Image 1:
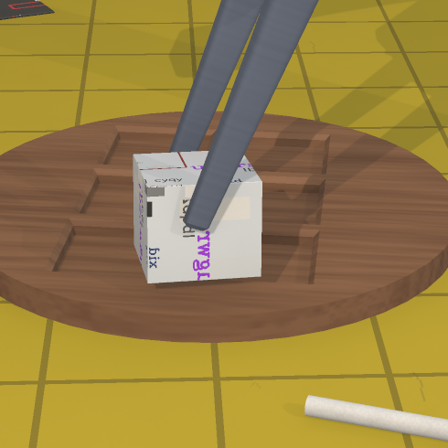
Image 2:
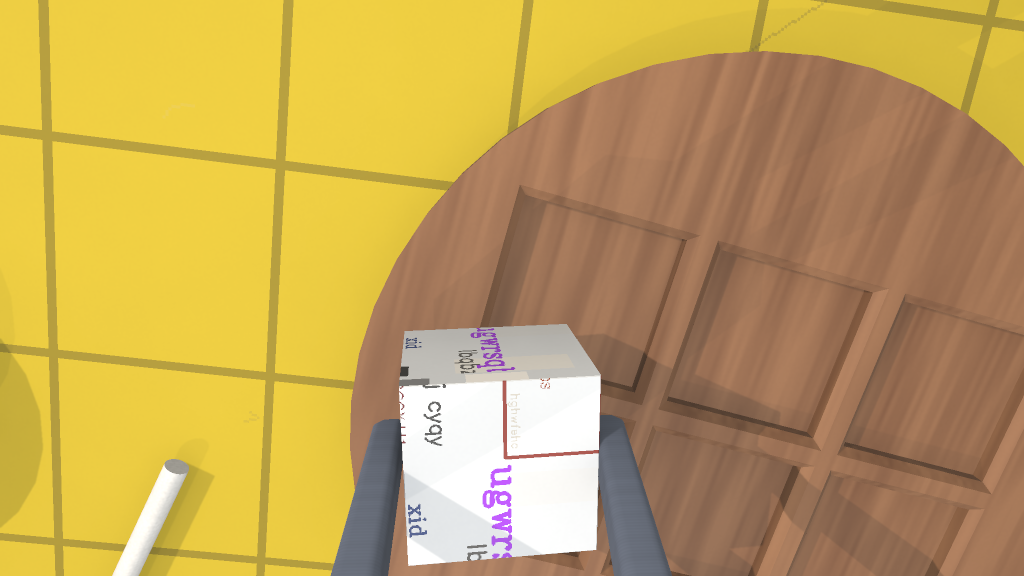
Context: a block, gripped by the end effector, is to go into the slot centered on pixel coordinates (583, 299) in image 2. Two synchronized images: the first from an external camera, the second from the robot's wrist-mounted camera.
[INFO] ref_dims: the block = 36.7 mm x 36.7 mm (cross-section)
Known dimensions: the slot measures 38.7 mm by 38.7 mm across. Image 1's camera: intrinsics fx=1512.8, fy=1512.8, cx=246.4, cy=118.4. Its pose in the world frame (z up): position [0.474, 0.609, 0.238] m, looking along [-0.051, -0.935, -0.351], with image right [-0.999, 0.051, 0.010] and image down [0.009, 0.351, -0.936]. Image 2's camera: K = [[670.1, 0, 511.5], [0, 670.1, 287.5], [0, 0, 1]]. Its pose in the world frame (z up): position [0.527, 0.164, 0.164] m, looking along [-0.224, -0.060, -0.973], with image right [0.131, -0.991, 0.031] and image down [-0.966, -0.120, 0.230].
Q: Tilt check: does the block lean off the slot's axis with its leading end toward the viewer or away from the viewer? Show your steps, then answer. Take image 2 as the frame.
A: Leading end at (488, 402)
30 mm back along its center line: (501, 467)
If it were straight, that would be at (487, 465)
The difference has a component of 5.0 px away from the viewer
At about 4.82 px/mm, that's 5.0 / 4.82 = 1.0 mm
Its rear end leans asin(1.0 / 30) = 2° that way, so its leading end points toward the viewer
=> toward

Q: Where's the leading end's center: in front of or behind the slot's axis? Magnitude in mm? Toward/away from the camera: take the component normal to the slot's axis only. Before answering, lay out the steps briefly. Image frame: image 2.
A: Image 2: leading end at (488, 402), slot at (583, 299)
Image 1: leading end at (195, 260), slot at (117, 246)
Let g be the gap along the axis, d the offset away from image 2's camera, and s the offset to the right in image 2
s ≈ -26.4 mm
In image 2 it looks 10.5 mm out along the axis: 0.28 g + 0.91 d + 0.29 s = 10.5
In image 1 it looks -5.4 mm out along the axis: 0.9 g + 0.12 d + 0.41 s = -5.4
Solving: g = 3.5 mm, d = 18.9 mm
=> 18.9 mm behind

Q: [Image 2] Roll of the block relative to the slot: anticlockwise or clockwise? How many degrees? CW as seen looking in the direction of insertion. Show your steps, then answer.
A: Across its leading end, its midline runs from (408, 407) to (565, 397)
Matched to the slot, that would run from (410, 385) to (562, 418)
So it's rolled about 16° anticlockwise
=> 16° anticlockwise

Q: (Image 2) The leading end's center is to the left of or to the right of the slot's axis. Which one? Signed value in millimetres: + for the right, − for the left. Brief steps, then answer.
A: Leading end at (488, 402), slot at (583, 299)
Gap along the axis ≈ 3.5 mm
Pushed straight in, it lands at (488, 396)
Its miss has a component of 112.7 px to the left
Scale that way ≈ 4.27 px/mm
Offset = 112.7 / 4.27 = 26.4 mm
=> -26.4

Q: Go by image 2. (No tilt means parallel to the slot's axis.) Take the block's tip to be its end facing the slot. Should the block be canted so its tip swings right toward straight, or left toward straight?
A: Right

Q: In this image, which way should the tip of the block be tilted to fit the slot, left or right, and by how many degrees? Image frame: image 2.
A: Right, 5 degrees
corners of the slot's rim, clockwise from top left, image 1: (73, 220), (181, 225), (165, 274), (50, 268)
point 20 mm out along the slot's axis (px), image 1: (116, 192)
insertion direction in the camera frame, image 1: [-0.01, 0.94, 0.35]
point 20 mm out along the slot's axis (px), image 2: (596, 323)
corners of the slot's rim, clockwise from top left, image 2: (526, 195), (689, 241), (636, 395), (480, 355)
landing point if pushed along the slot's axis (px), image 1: (195, 269)

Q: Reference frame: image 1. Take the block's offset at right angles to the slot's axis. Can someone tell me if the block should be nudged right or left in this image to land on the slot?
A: It should be nudged left.

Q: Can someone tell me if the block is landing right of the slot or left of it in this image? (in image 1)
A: It's landing right of it.
